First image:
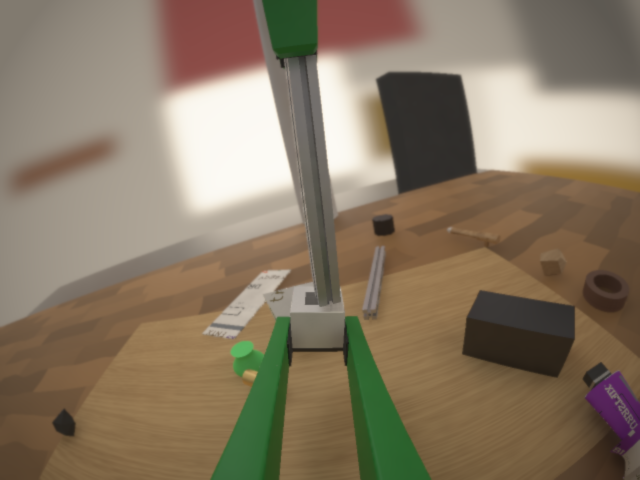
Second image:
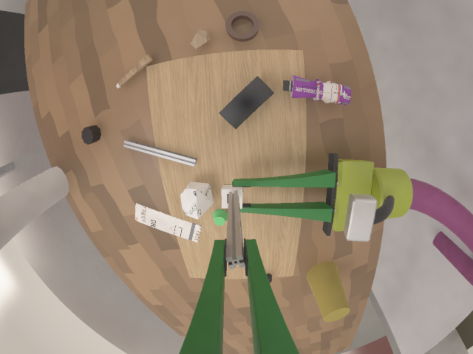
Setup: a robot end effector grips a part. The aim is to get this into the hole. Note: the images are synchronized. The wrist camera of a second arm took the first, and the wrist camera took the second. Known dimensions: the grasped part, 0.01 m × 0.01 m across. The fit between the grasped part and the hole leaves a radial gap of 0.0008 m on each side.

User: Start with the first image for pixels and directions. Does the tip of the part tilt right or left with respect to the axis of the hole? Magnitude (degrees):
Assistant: right, 6°
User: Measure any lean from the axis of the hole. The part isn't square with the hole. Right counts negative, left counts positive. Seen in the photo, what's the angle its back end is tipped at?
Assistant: 6°
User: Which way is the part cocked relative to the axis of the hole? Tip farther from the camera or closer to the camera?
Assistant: farther
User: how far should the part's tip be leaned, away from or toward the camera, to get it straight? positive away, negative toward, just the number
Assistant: -5°
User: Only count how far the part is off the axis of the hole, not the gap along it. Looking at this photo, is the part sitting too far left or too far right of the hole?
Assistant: It's sitting too far right.
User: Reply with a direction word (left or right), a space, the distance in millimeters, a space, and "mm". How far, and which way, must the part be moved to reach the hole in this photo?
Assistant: left 4.8 mm
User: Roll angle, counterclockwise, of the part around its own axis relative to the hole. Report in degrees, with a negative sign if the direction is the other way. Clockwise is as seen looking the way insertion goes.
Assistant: 12
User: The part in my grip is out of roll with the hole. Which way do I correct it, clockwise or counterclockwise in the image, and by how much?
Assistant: Clockwise, by 12°.
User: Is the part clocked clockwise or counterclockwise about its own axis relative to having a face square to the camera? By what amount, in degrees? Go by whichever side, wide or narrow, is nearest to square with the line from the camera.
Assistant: counterclockwise, 11°
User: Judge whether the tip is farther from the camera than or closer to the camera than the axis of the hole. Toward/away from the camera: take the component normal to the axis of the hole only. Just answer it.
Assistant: closer
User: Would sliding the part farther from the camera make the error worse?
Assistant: No
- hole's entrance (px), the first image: [317, 298]
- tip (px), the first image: [327, 298]
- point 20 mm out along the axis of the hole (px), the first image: [317, 259]
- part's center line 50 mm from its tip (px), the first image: [315, 191]
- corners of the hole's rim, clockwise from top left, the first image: [305, 292], [329, 292], [330, 304], [304, 304]
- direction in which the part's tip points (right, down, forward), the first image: [0.11, 0.91, 0.39]
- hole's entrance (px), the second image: [231, 198]
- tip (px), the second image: [234, 195]
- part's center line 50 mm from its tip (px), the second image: [234, 214]
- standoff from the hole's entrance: 0.0015 m
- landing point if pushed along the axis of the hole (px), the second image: [234, 194]
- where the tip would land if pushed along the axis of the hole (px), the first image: [327, 301]
